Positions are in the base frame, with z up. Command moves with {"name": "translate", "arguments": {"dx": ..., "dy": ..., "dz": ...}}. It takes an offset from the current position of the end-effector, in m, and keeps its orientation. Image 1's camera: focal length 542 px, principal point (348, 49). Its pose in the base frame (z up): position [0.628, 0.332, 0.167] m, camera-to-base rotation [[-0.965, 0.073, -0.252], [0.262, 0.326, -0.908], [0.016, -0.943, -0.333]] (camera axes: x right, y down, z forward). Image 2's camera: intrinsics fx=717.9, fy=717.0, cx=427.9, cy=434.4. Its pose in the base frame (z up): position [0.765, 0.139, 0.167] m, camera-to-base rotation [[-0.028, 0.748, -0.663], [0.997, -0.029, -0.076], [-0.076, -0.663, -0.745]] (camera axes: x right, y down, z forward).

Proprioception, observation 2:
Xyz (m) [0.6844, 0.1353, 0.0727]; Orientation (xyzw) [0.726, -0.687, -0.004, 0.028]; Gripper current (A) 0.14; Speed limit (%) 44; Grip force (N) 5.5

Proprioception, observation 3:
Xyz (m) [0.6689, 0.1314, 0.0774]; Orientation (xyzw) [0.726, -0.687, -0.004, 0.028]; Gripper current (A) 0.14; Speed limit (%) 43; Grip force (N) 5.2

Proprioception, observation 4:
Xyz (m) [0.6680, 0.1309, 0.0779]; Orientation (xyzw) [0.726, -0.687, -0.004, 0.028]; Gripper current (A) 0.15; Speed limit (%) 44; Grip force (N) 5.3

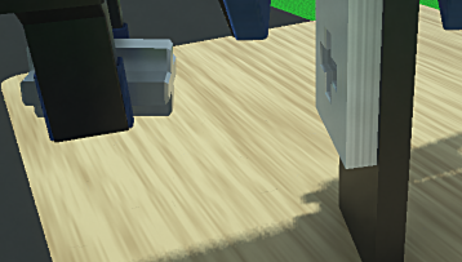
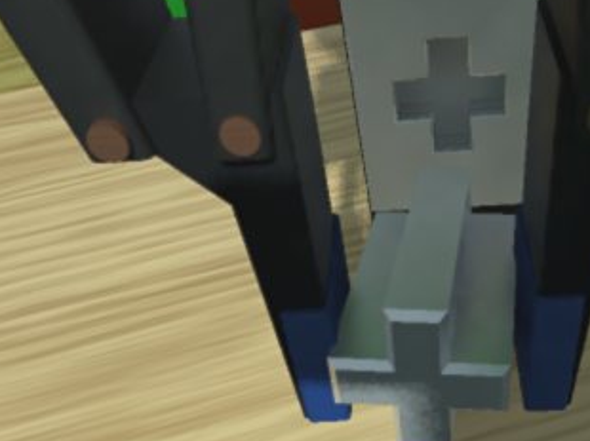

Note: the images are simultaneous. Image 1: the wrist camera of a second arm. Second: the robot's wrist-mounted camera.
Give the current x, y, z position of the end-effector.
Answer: [0.6680, 0.1309, 0.0779]

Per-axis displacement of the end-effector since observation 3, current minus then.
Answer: [-0.0009, -0.0005, 0.0005]
